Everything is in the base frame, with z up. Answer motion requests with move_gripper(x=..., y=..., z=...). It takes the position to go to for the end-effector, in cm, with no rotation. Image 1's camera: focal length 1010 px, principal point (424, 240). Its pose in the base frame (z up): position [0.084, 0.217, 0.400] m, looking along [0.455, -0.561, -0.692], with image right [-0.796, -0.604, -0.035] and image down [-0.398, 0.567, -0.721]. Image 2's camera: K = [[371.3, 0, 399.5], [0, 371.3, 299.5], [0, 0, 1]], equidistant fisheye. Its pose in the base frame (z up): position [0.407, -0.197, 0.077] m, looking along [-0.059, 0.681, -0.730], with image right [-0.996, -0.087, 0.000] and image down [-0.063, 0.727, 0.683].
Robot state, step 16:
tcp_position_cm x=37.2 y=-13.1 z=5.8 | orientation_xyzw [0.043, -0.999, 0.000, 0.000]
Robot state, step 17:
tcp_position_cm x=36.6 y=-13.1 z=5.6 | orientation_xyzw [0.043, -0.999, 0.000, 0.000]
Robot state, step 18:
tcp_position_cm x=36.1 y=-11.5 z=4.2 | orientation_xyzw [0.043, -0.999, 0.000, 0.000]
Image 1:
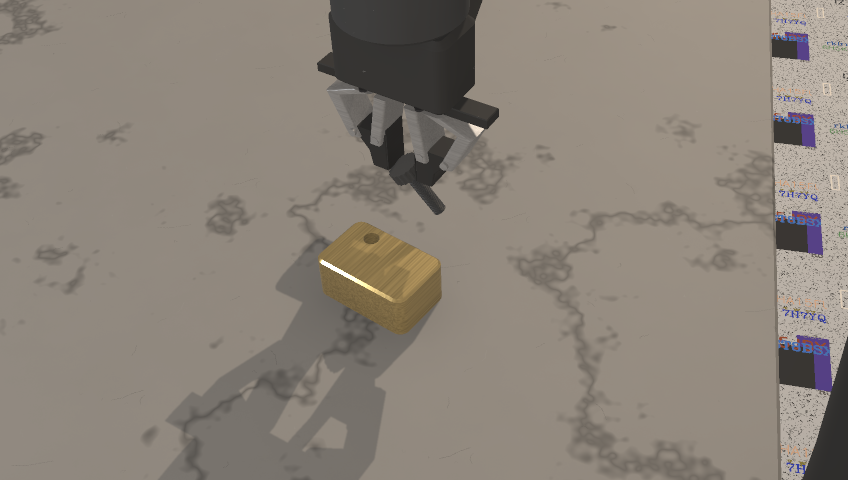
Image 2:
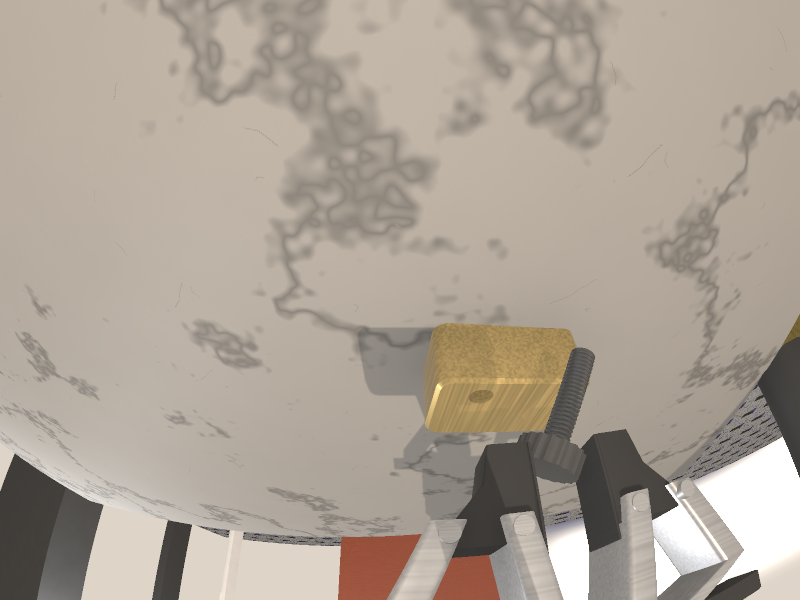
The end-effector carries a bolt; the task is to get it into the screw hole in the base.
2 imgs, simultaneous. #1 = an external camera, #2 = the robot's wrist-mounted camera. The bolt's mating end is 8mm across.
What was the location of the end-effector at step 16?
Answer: x=37.2 y=-13.1 z=5.8
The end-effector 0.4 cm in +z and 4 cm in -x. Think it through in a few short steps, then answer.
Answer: Now at x=36.1 y=-11.5 z=4.2
Move by x=-4.0 y=0.0 z=0.4
x: 36.1 - 4.0 = 32.1
y: -11.5 + 0.0 = -11.5
z: 4.2 + 0.4 = 4.6
Answer: move_gripper(x=32.1, y=-11.5, z=4.6)
